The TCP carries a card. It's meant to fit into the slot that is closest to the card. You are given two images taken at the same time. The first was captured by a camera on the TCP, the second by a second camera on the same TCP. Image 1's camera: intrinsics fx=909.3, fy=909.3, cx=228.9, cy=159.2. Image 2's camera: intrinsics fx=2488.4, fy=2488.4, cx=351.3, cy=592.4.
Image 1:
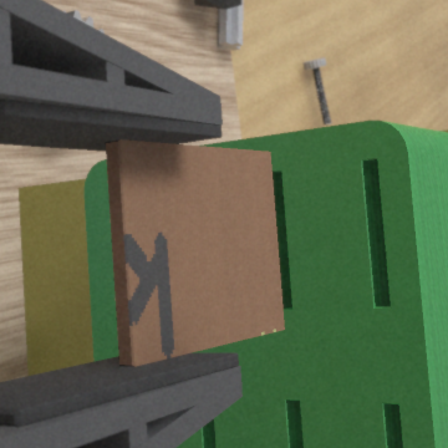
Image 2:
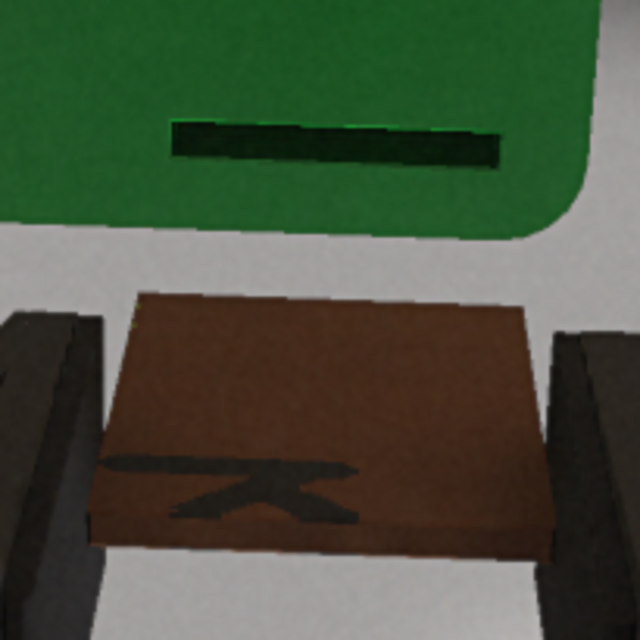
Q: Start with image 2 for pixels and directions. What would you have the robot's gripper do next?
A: It's lined up and straight, so push it straight in.
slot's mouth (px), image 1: (375,232)
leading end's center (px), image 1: (271,240)
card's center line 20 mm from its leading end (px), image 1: (185,247)
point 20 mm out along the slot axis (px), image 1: (319,237)
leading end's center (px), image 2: (330,313)
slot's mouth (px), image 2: (335,145)
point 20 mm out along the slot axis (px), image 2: (332,233)
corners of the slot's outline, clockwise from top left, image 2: (171,121), (500,133), (498,168), (170,157)
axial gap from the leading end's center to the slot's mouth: 34.5 mm
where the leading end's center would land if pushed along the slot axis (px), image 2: (335,148)
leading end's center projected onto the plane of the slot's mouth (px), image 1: (377,232)
